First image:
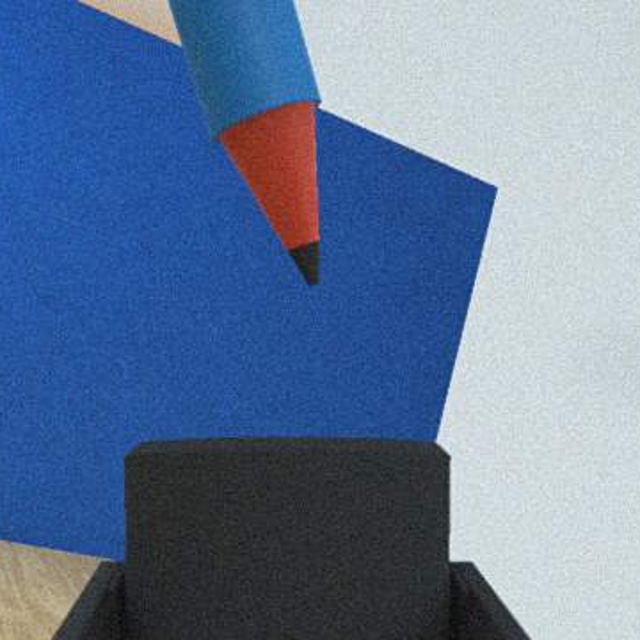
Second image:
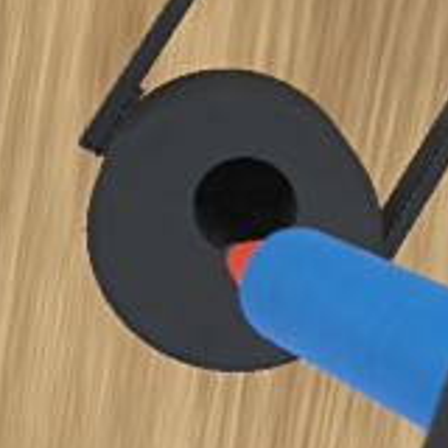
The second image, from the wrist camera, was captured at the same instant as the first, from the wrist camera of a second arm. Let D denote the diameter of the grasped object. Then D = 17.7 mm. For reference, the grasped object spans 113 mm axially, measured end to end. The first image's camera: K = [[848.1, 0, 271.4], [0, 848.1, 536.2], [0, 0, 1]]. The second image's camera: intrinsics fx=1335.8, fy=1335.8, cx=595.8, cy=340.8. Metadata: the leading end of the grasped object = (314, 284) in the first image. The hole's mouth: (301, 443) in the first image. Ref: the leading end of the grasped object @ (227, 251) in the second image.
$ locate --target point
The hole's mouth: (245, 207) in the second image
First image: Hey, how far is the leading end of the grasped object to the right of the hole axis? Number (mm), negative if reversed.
+2.0
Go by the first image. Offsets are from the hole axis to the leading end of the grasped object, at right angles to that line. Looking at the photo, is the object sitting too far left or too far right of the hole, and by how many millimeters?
Too far right, 2.0 mm
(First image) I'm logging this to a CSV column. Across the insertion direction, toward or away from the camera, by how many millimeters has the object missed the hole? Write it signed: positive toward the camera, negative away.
-4.0
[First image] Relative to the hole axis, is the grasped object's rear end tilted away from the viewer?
No
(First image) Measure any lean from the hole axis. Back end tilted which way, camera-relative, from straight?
Toward the camera.
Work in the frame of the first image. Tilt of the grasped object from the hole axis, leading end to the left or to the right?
Right
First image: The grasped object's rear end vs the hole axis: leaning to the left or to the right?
Left
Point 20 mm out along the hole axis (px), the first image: (301, 315)
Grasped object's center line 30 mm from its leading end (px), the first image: (256, 87)
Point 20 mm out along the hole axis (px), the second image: (250, 231)
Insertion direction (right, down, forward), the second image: [-0.28, -0.29, 0.91]
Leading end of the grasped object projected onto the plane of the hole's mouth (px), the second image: (223, 219)
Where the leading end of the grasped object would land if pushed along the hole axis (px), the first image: (313, 444)
